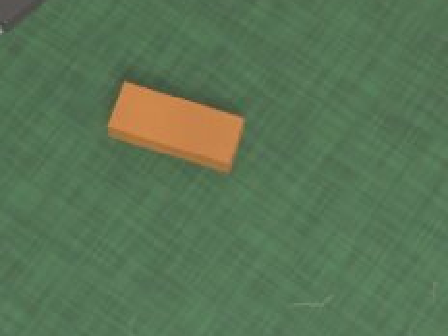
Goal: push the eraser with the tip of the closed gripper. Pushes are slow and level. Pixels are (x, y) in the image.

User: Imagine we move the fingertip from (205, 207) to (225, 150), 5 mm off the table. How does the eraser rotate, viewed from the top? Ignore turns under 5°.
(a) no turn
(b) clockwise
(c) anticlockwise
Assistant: c
